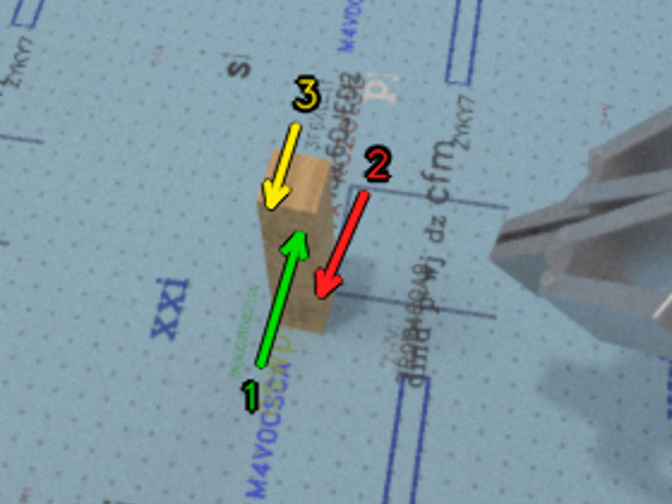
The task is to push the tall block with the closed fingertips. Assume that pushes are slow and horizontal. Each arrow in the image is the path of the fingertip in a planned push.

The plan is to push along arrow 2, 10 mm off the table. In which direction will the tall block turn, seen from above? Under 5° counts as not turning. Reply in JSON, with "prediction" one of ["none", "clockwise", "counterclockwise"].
{"prediction": "clockwise"}
